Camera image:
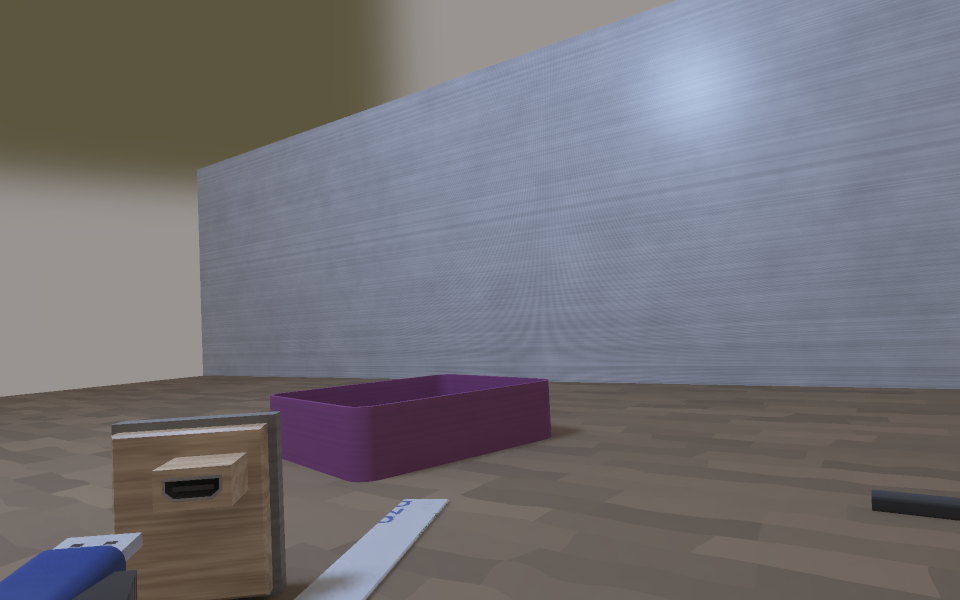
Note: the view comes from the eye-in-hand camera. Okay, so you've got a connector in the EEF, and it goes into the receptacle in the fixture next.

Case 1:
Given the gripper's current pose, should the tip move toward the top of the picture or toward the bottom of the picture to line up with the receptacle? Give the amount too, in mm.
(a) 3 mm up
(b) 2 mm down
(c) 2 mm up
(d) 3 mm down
b

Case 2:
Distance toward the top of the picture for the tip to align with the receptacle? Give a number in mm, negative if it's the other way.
-2

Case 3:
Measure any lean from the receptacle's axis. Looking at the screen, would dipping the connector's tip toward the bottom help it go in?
Yes
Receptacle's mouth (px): (192, 488)
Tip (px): (106, 545)
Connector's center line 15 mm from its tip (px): (61, 584)
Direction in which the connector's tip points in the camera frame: [-0.10, -0.04, 0.99]
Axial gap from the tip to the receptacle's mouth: 48 mm
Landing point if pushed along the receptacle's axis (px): (192, 483)
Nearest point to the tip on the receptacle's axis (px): (106, 553)
